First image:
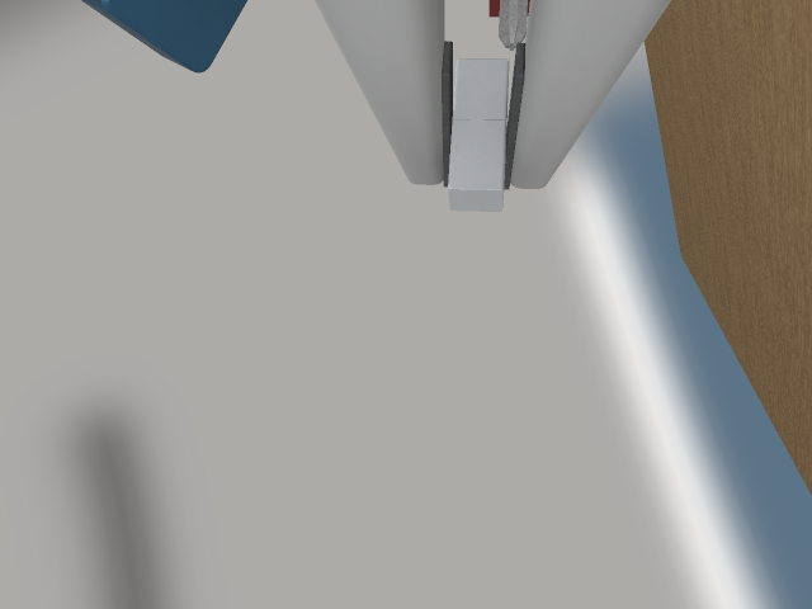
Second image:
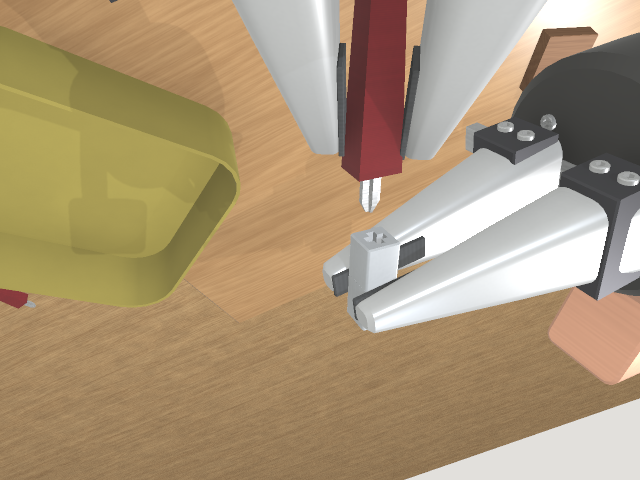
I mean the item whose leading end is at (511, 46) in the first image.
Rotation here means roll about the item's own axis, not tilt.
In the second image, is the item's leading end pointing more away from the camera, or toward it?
Away
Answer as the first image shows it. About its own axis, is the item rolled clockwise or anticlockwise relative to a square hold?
Clockwise
